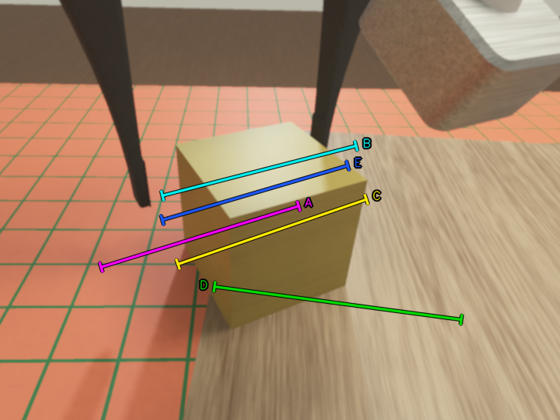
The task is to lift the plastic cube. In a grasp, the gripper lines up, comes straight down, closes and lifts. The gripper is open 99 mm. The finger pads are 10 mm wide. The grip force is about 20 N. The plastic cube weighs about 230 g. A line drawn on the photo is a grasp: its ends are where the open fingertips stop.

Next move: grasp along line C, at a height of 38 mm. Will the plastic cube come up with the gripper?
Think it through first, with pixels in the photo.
Open fingertips: [177, 264] and [366, 199]
Way in: clear.
The fingers overlap it by 25 mm from their tips.
Width at the pads: 63 mm
Once gripped, the pads press on it head-on.
Weight: about 230 g
Center of mass: [263, 217], 18 mm horizontally from the middle of where it's gripped
The pads can hold that.
Answer: Yes
